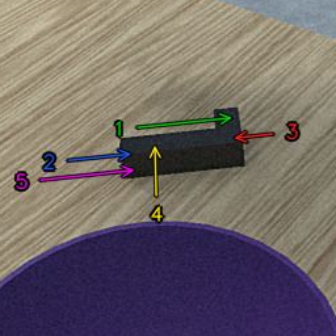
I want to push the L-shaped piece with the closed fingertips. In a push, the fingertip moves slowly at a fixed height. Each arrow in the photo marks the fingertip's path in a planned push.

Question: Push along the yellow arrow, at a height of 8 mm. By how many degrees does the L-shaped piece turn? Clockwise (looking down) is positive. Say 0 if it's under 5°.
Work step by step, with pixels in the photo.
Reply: The push goes from (156, 196) to (154, 147).
In the photo, it goes mostly up.
The center of mass is at (192, 147).
The push's line passes left of the center of mass.
Pushing up, left of the center of mass, turns it clockwise.
Answer: 36
